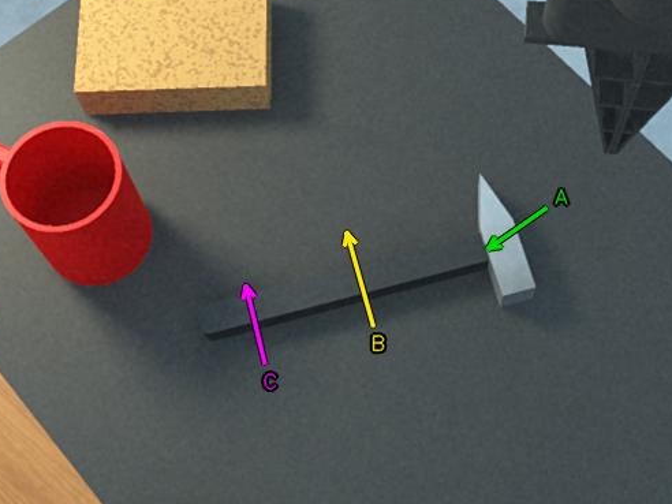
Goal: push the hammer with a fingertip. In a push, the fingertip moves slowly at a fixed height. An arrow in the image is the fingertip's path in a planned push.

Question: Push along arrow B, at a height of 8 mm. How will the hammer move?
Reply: It slides, and turns clockwise by about 30° (seen from above).
